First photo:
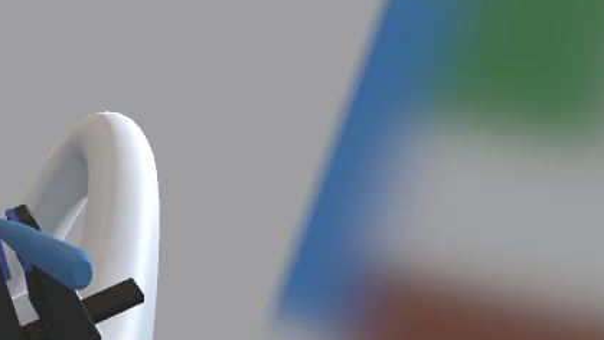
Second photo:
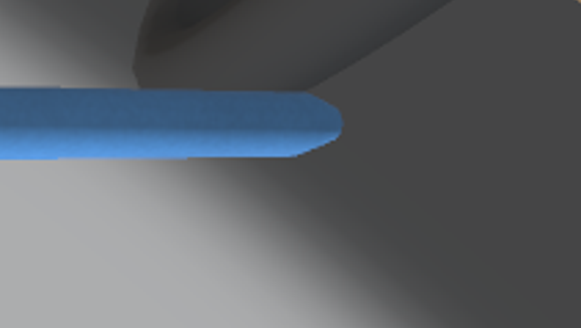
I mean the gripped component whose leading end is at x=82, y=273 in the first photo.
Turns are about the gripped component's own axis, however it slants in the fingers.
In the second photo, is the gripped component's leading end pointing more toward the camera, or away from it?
away
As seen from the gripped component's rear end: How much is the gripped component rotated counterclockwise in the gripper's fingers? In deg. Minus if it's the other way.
15
